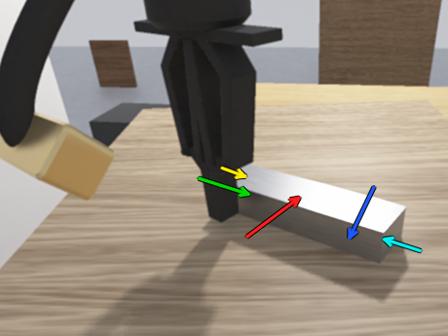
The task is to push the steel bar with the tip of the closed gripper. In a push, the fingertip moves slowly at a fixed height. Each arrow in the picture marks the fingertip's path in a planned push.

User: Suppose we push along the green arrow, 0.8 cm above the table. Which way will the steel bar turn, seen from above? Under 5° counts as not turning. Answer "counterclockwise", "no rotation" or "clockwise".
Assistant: no rotation
